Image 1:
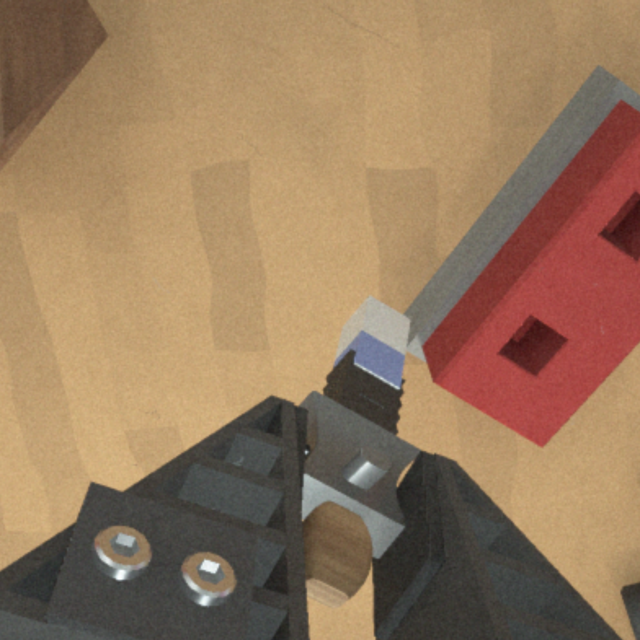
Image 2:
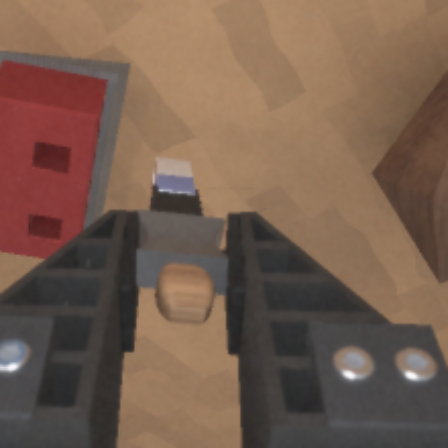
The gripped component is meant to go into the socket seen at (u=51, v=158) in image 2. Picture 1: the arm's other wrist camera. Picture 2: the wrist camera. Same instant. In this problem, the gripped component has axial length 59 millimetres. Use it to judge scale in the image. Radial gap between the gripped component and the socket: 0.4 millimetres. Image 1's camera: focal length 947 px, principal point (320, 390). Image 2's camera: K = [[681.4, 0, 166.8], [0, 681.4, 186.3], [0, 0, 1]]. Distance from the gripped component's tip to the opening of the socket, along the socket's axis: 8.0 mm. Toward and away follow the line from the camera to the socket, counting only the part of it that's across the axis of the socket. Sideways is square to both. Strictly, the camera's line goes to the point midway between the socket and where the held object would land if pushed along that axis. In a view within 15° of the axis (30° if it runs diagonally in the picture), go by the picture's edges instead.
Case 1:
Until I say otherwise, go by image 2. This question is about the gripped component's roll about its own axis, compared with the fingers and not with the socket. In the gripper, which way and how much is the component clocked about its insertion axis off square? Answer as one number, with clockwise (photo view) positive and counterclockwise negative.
8°

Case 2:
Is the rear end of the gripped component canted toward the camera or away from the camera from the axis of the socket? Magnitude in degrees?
toward, 18°

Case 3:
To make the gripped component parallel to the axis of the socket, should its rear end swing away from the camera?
yes

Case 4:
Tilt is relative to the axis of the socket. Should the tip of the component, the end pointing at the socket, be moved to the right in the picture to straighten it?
Yes

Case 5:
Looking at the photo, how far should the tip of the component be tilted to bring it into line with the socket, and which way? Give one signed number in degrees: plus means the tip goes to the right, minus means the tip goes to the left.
3°

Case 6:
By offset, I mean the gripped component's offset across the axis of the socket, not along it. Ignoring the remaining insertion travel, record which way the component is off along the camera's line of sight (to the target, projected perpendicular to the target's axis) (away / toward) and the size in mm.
Toward, 9.5 mm

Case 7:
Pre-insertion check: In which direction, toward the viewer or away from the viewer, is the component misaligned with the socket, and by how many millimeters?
Toward the viewer, 9.5 mm
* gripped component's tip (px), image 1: (376, 321)
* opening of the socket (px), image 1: (533, 346)
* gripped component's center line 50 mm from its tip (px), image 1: (333, 542)
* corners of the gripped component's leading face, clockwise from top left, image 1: (369, 295), (409, 318), (383, 347), (344, 324)
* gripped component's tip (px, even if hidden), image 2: (170, 173)
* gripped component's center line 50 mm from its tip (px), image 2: (184, 287)
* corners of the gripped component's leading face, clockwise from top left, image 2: (156, 157), (188, 160), (183, 189), (152, 186)
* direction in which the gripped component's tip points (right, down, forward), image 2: [-0.05, -0.45, 0.89]
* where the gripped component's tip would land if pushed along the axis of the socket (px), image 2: (171, 153)
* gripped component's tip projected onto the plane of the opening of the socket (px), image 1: (372, 303)

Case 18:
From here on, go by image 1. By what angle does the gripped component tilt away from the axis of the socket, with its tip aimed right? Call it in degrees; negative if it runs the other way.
17

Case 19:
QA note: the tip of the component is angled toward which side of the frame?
Right
